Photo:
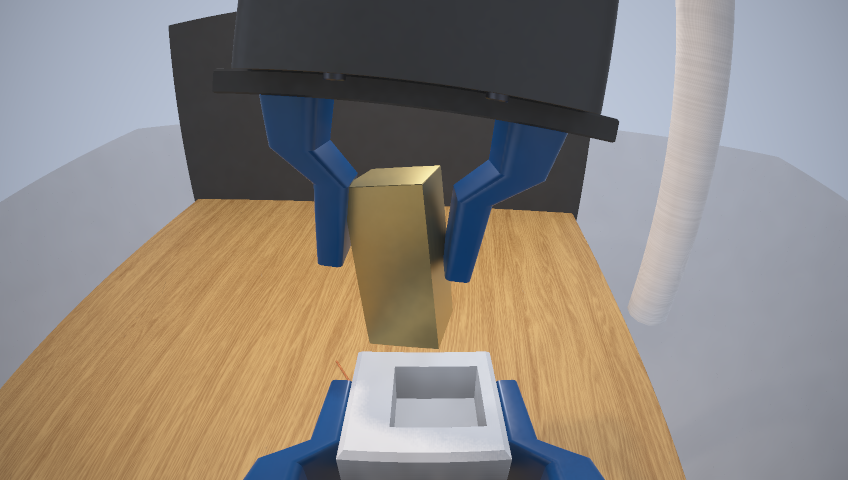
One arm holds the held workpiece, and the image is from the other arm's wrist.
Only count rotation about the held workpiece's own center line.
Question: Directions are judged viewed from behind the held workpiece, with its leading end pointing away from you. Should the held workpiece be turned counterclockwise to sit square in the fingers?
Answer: Yes
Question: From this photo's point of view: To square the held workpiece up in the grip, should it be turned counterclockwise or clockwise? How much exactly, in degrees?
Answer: 14° counterclockwise
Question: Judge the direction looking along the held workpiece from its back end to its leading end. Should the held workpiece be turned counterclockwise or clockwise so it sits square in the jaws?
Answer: Counterclockwise
